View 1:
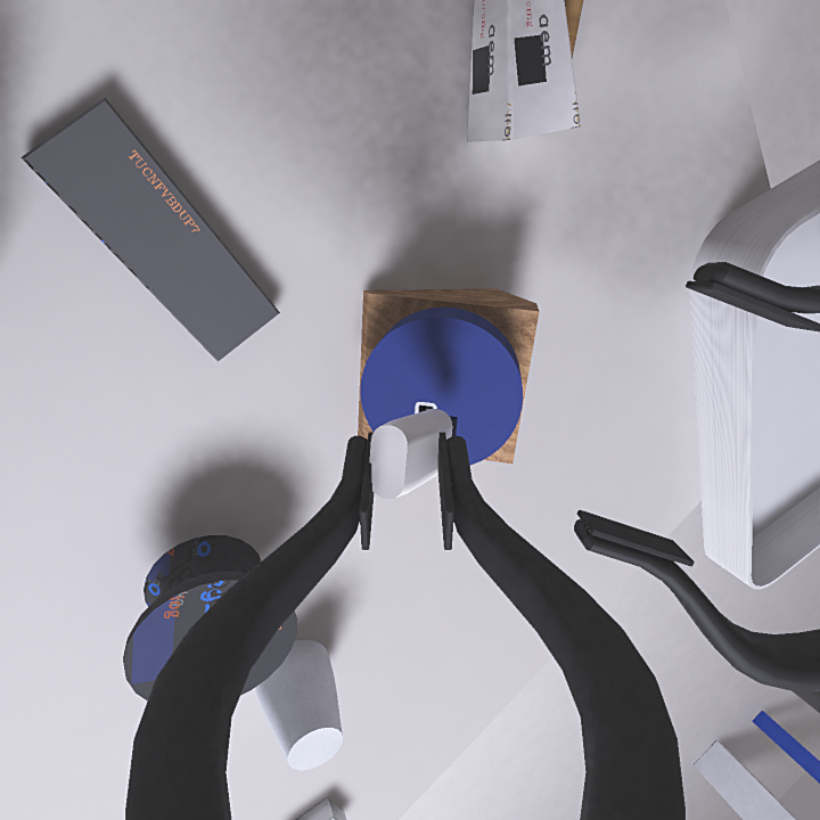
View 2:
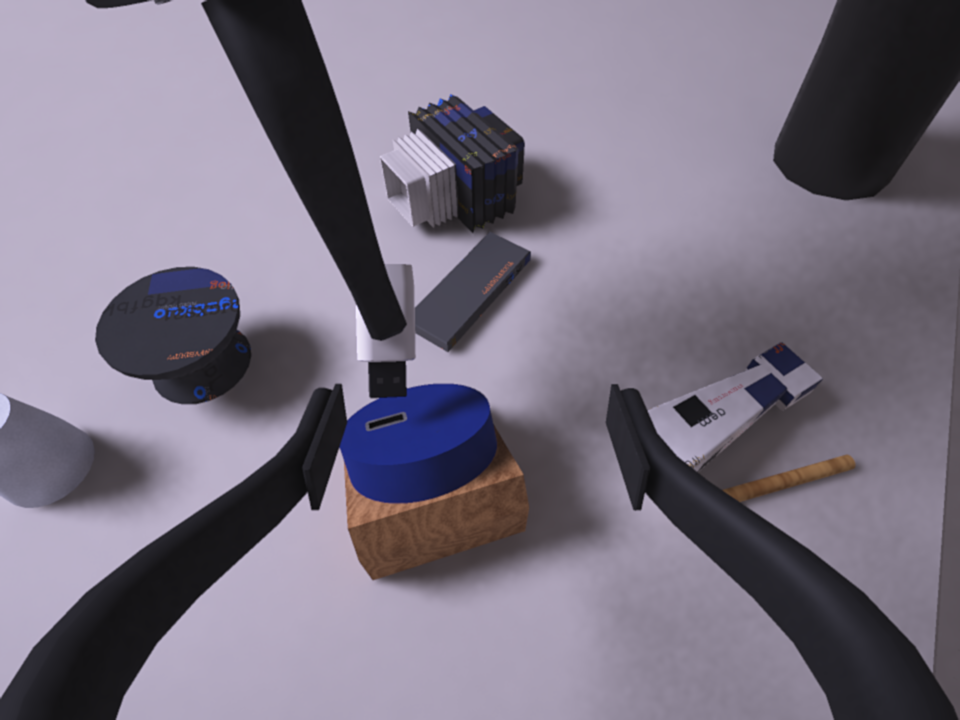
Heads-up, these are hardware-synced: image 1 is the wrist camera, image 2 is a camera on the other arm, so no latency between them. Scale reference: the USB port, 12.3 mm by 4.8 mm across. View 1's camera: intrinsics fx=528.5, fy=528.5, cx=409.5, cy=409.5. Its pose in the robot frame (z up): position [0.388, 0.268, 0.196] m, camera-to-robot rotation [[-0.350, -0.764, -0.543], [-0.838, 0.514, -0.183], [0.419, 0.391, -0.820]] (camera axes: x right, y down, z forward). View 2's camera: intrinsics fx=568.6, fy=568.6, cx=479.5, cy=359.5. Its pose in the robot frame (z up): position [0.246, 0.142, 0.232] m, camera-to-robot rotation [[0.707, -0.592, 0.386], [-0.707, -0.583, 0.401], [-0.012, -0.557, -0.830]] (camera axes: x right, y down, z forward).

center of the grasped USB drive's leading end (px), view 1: [449, 434]
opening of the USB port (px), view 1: [424, 422]
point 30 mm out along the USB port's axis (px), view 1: [411, 465]
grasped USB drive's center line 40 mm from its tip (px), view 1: [392, 459]
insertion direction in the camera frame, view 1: [0.15, -0.38, 0.91]
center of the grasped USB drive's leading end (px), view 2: [387, 396]
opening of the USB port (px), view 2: [386, 421]
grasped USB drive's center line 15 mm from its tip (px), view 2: [386, 351]
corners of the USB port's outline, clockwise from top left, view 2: [368, 423], [402, 413], [404, 419], [369, 429]
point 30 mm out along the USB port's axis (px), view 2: [364, 343]
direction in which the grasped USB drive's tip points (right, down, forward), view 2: [0.01, 1.00, 0.07]
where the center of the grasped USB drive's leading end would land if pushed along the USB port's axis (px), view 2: [397, 431]
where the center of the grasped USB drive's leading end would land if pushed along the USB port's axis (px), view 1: [452, 417]
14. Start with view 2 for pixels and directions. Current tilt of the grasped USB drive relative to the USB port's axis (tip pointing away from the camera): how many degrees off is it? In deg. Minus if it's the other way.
-17
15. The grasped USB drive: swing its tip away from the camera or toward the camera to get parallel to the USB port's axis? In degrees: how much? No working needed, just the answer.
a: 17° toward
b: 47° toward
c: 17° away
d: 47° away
c
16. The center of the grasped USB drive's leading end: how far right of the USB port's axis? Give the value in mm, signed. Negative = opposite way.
2.8
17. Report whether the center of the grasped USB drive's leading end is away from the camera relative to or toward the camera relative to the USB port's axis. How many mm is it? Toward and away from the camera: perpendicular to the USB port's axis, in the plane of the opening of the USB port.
toward, 9.1 mm
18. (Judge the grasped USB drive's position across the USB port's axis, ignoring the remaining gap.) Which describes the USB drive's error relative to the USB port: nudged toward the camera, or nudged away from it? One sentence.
It's nudged toward the camera.
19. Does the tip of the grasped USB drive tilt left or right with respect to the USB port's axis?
left
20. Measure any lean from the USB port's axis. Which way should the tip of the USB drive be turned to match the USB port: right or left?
Right
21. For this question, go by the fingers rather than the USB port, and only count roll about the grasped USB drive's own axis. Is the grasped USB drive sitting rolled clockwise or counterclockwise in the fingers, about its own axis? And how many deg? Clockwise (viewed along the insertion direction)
clockwise, 5°
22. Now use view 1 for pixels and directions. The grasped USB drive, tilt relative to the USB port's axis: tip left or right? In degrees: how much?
right, 18°
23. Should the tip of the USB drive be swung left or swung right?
It should be swung left.
